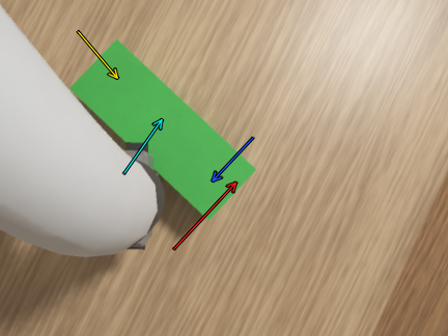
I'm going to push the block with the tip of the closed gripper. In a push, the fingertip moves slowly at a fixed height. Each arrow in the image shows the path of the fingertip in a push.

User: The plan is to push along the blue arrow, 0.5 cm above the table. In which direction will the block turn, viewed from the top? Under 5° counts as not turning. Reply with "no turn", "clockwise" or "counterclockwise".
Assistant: clockwise
